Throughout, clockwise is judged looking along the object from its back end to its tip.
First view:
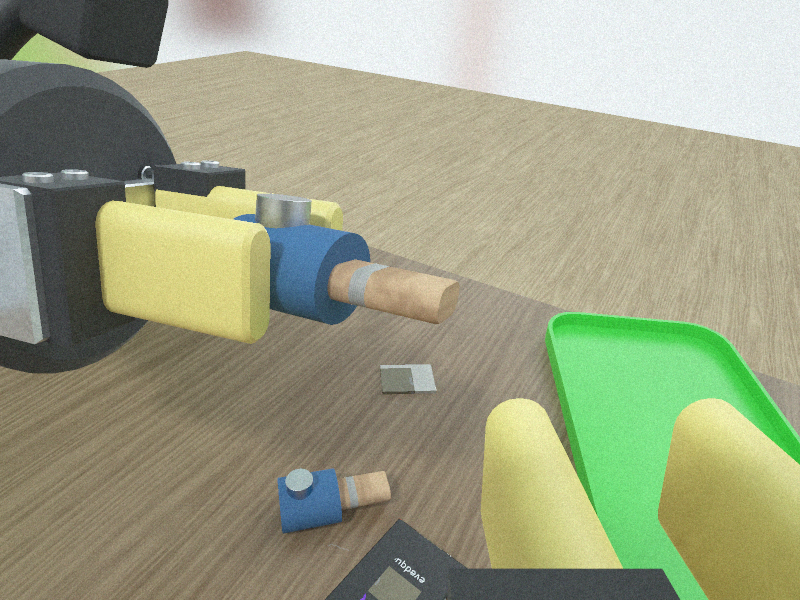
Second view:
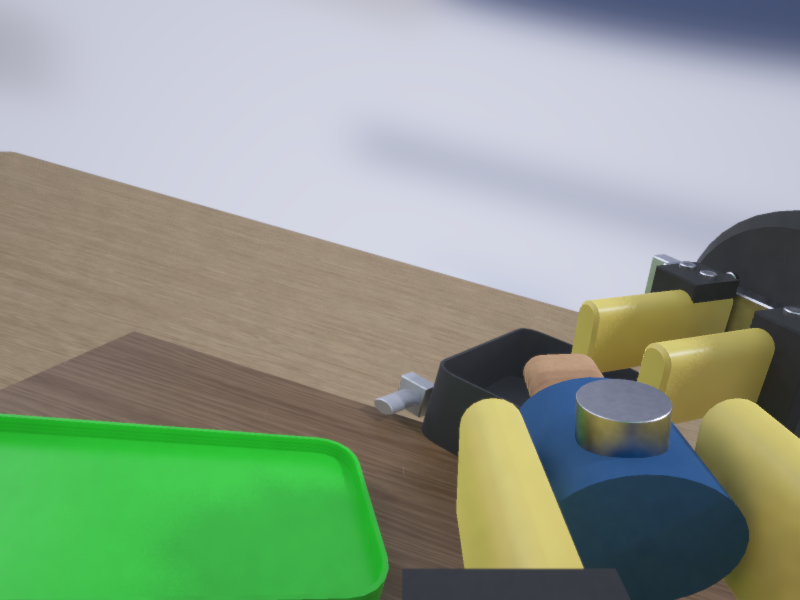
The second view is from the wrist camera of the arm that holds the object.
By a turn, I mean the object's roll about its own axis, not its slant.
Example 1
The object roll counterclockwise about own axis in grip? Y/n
yes
